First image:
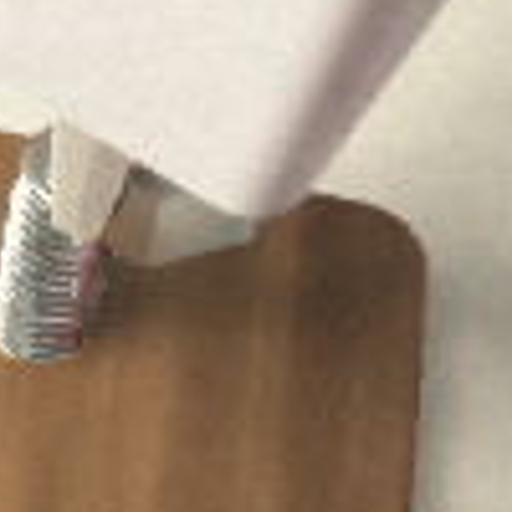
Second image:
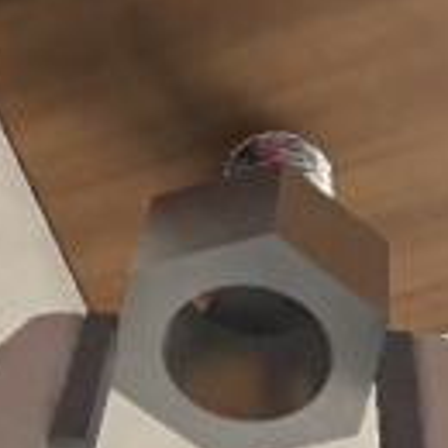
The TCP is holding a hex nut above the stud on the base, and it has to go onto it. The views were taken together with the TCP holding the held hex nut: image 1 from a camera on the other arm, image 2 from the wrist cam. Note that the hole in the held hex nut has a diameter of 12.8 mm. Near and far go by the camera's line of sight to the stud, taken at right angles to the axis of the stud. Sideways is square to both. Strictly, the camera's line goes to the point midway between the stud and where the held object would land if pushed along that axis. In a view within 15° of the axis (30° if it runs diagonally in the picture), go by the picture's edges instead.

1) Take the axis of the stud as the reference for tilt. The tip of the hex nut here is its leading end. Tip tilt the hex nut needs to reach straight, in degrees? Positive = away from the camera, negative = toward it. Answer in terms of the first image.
+3°
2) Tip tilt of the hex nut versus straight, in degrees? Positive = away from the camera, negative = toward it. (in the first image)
-3°
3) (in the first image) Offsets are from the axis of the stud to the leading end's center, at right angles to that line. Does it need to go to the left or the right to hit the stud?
left
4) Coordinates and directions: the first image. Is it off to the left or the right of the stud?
right
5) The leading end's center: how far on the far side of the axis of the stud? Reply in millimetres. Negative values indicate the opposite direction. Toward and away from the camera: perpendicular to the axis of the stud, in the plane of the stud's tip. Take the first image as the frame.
-1.3
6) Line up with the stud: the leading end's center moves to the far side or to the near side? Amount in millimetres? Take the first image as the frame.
1.3 mm to the far side
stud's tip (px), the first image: (82, 164)
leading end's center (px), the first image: (154, 182)
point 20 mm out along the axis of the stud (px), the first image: (125, 30)
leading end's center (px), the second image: (259, 273)
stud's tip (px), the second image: (263, 332)
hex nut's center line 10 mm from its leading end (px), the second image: (247, 353)
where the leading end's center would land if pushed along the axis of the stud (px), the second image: (261, 258)
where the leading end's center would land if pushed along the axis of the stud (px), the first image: (149, 196)
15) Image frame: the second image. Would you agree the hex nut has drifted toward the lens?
Yes
